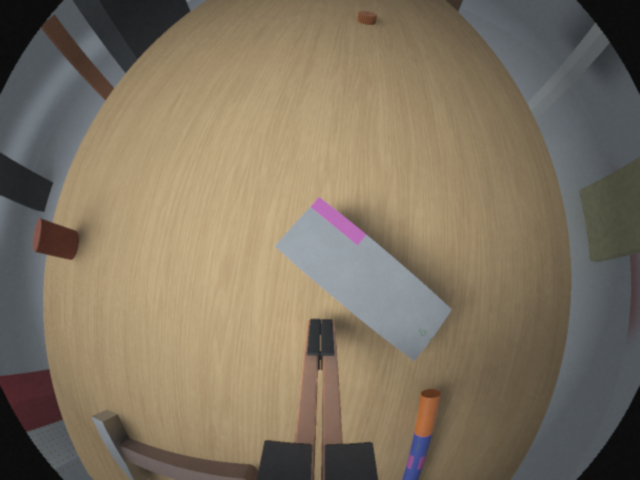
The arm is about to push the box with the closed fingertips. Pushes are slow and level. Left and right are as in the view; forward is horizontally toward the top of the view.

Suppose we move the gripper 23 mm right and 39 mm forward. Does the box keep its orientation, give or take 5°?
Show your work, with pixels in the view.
The push goes from (321, 326) to (354, 269).
In the view, it goes mostly up.
The center of mass is at (364, 282).
The push's line passes left of the center of mass.
Pushing up, left of the center of mass, turns it clockwise.
Answer: No

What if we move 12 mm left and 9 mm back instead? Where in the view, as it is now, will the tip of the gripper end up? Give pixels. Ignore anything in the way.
(303, 339)
